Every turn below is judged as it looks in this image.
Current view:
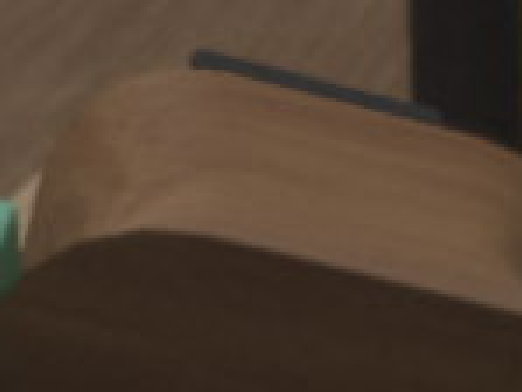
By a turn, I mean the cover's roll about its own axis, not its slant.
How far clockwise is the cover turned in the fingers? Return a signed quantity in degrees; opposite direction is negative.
16
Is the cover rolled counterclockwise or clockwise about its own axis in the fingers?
Clockwise
